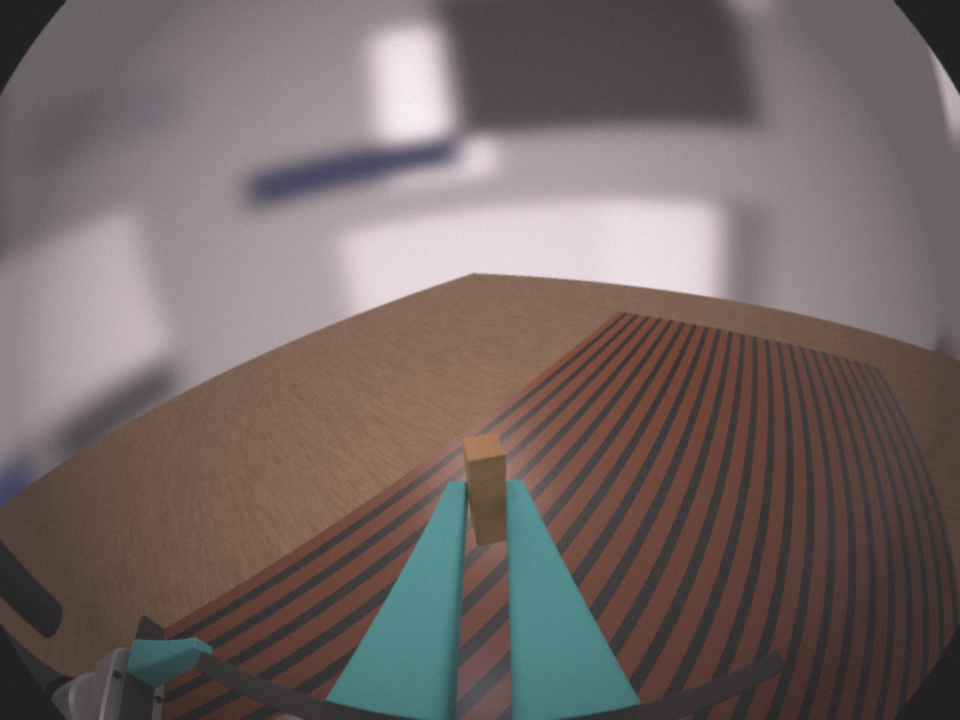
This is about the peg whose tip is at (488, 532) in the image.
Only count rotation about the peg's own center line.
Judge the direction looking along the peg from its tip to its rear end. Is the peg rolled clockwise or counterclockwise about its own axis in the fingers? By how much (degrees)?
Clockwise, 13 degrees

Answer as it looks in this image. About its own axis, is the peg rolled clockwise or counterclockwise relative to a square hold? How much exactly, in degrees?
Counterclockwise, 13 degrees

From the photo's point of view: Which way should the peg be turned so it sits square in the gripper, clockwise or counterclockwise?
Clockwise
